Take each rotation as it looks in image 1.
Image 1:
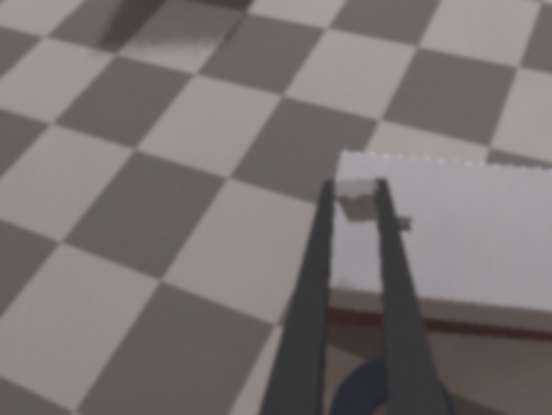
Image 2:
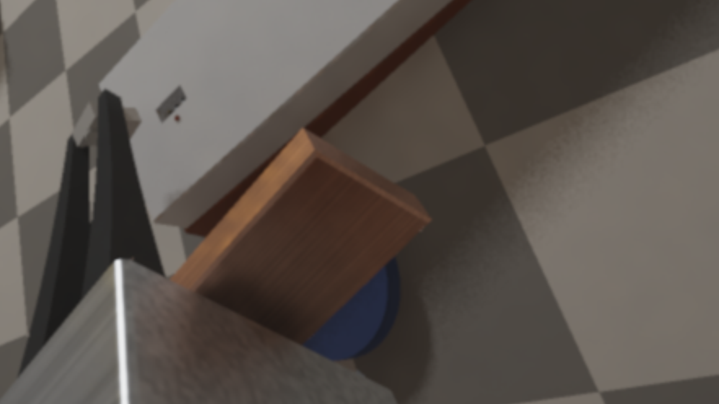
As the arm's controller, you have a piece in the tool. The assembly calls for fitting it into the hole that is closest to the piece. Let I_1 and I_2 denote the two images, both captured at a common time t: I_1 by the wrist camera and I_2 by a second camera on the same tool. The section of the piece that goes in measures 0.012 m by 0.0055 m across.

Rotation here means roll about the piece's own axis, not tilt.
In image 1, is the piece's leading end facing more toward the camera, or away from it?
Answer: Away
